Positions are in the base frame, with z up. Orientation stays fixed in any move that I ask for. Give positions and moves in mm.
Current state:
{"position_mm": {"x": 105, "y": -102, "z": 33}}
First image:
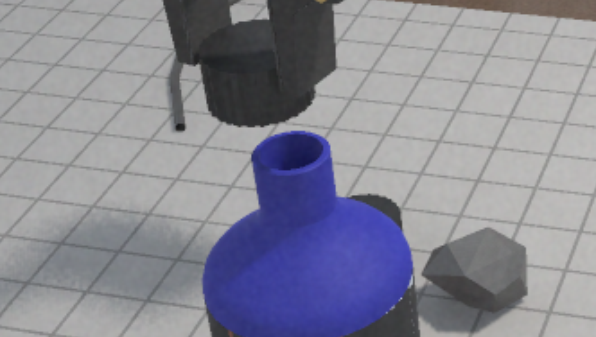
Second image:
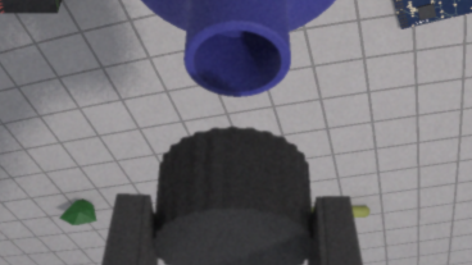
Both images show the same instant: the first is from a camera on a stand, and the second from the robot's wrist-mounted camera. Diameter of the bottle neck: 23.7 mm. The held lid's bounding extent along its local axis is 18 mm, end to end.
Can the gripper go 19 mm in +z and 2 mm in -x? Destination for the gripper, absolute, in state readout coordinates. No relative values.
{"x": 103, "y": -102, "z": 52}

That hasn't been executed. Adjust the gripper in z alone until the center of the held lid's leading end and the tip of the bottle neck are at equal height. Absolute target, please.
{"x": 105, "y": -102, "z": 9}
